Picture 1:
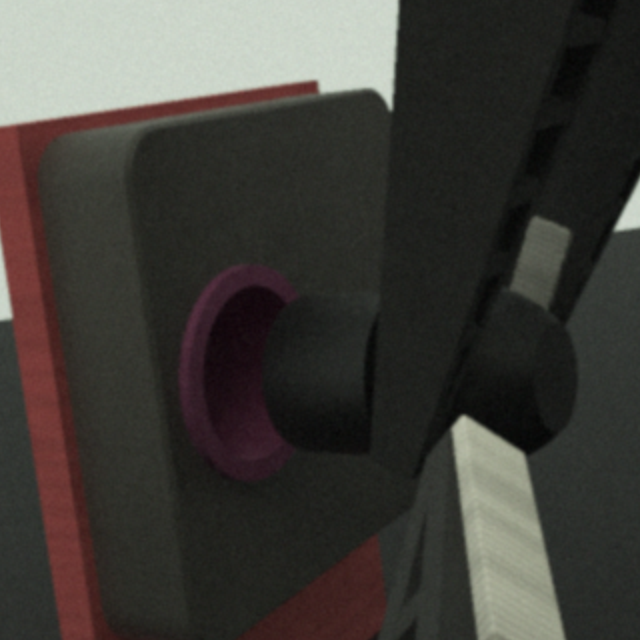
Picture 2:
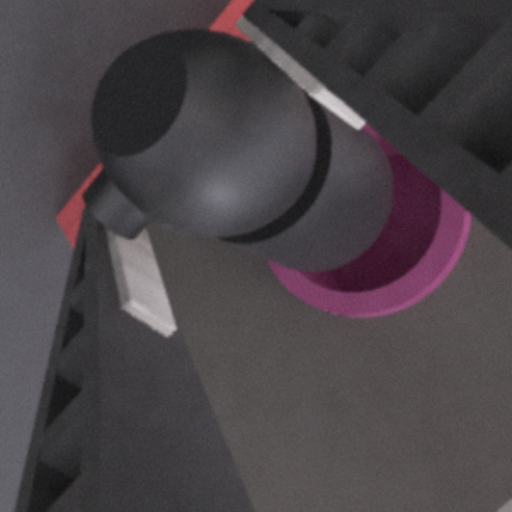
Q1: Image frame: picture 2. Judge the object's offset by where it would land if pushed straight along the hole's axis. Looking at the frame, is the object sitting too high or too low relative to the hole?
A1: Too low

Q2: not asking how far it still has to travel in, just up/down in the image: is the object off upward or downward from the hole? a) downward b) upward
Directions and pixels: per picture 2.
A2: a

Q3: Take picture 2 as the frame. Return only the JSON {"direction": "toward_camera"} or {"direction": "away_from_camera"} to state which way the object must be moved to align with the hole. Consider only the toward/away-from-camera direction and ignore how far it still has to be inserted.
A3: {"direction": "toward_camera"}
